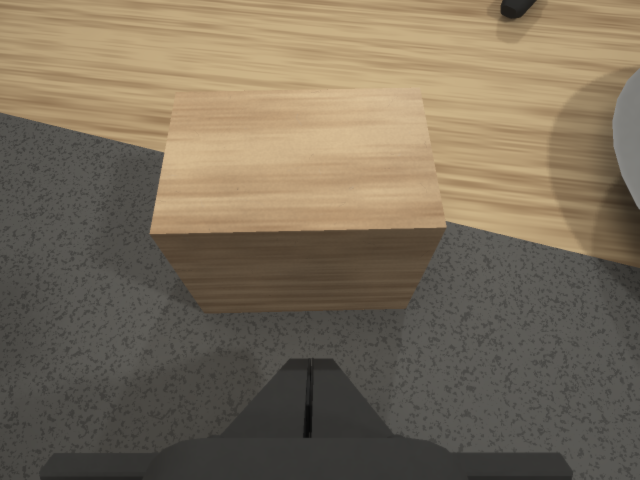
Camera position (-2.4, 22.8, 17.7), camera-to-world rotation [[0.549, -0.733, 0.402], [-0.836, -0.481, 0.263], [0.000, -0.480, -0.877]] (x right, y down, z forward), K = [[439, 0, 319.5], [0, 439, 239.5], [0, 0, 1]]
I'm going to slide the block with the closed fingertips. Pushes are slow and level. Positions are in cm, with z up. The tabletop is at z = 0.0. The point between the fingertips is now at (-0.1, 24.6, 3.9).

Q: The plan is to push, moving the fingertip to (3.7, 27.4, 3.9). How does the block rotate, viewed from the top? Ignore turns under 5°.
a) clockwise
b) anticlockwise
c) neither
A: c

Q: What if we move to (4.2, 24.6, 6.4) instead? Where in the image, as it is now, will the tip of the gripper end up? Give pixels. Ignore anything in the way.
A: (389, 231)

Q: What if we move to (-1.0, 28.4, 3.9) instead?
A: (198, 332)

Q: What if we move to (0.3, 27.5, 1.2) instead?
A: (254, 336)

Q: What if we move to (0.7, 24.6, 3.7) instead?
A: (326, 353)

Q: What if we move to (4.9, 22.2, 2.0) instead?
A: (438, 305)

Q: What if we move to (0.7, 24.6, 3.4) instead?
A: (325, 355)
